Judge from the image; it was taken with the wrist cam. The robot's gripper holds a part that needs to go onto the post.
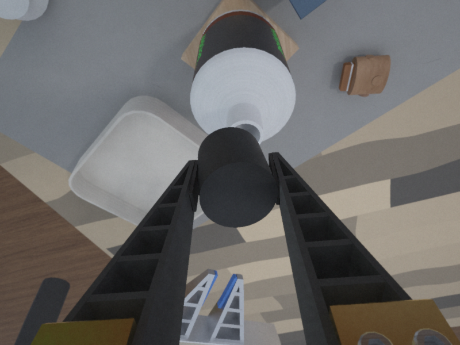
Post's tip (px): (245, 136)
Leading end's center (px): (229, 156)
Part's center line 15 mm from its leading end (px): (233, 175)
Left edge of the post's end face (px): (226, 137)
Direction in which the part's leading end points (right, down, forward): [-0.11, -0.50, 0.86]
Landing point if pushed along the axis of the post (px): (229, 113)
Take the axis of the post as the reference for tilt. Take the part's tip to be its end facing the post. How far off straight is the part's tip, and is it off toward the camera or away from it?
12°, away from the camera
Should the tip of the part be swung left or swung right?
It should be swung right.
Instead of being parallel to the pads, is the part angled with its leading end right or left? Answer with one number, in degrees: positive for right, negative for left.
-6
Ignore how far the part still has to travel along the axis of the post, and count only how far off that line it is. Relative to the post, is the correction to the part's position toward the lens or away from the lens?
Away from the lens
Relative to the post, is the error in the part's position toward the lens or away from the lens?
Toward the lens
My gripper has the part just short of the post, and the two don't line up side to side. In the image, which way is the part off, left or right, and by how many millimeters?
Left, 7.5 mm
